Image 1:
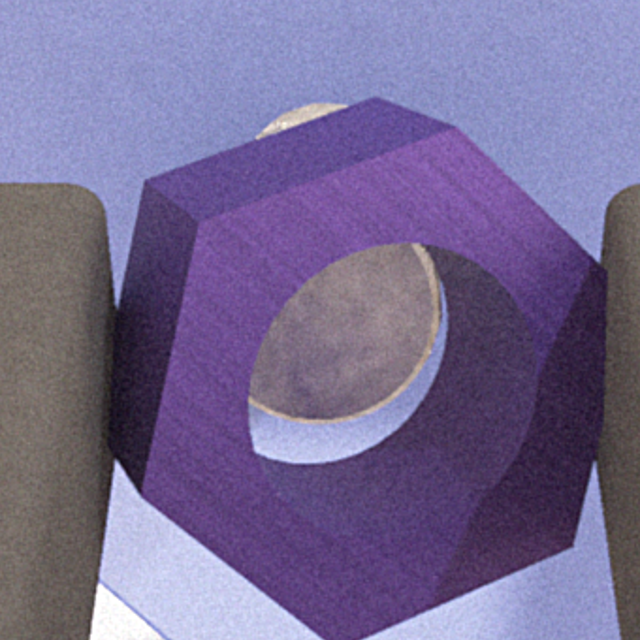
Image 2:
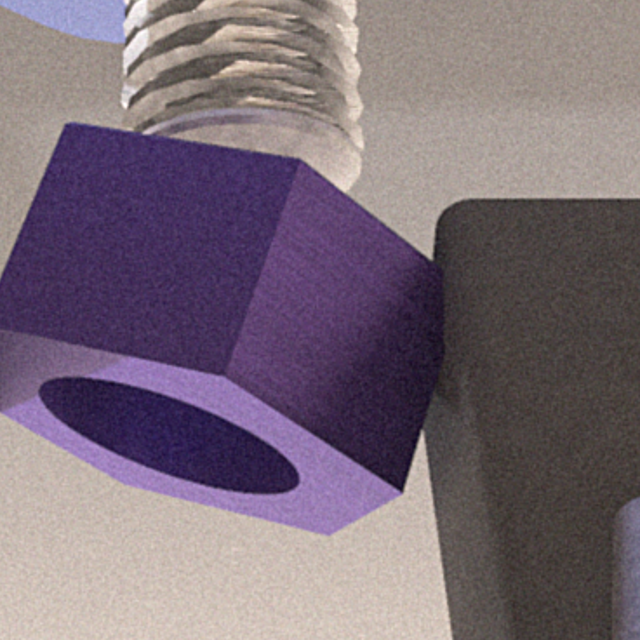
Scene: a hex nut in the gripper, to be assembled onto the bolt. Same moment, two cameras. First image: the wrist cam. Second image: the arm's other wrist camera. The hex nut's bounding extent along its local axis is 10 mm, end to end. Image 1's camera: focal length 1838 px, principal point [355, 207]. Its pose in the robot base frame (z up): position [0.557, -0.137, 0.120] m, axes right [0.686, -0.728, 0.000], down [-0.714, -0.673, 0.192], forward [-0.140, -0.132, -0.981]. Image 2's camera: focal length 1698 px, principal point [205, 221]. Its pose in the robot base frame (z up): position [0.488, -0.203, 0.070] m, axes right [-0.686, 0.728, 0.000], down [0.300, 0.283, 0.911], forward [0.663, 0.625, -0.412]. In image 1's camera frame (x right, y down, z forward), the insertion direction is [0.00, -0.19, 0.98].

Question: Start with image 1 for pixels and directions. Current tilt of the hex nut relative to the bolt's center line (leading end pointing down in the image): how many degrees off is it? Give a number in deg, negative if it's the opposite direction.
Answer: 0
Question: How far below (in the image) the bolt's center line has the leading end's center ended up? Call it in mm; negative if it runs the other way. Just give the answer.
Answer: 0
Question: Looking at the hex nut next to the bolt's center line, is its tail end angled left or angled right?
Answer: right
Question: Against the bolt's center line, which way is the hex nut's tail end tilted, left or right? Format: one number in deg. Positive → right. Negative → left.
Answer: +19
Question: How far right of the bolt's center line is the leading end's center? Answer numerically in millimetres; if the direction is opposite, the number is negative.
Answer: 0
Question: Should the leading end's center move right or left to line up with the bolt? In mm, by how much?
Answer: 0 mm
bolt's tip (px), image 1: [318, 310]
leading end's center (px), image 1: [320, 332]
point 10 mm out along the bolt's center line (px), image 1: [313, 369]
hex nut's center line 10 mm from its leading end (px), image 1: [394, 392]
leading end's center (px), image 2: [239, 241]
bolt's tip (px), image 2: [241, 176]
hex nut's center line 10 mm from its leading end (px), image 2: [169, 434]
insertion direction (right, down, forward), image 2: [0.00, -0.91, 0.41]
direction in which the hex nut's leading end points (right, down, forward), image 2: [0.32, -0.86, 0.39]
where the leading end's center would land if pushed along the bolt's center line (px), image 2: [238, 175]
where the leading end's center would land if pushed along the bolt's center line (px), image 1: [321, 313]
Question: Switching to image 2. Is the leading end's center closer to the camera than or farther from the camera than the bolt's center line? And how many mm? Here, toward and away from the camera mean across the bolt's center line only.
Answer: 0 mm
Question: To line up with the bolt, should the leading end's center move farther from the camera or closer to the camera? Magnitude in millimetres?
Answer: 0 mm
